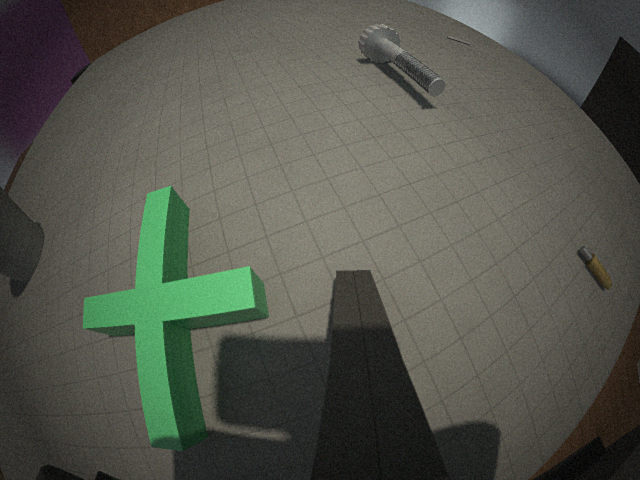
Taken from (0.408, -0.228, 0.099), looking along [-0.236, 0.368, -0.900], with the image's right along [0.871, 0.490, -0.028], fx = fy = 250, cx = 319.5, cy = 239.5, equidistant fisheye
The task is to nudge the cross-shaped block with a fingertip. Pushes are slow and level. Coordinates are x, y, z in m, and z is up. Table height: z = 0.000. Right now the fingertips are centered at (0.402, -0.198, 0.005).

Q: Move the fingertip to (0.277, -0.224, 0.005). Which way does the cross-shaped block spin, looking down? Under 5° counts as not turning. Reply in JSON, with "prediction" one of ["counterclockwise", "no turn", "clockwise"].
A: {"prediction": "counterclockwise"}

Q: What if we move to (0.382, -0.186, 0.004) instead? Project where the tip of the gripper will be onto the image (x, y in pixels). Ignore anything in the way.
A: (322, 232)

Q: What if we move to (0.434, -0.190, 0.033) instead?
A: (461, 271)
